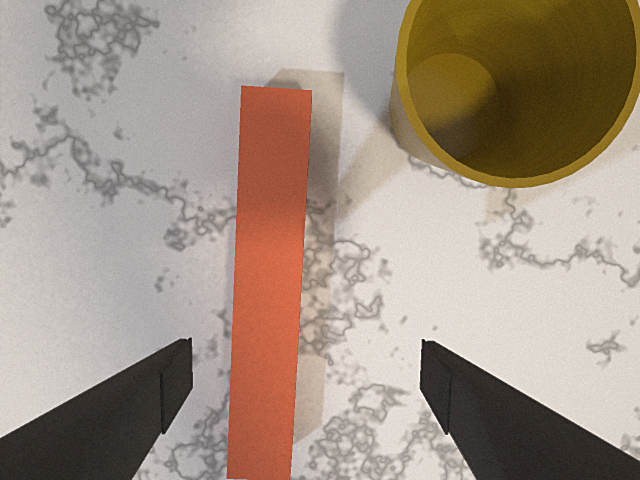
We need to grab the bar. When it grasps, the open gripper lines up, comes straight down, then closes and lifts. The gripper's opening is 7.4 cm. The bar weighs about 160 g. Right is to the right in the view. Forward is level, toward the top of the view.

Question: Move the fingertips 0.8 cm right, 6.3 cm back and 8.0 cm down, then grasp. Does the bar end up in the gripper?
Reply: No.
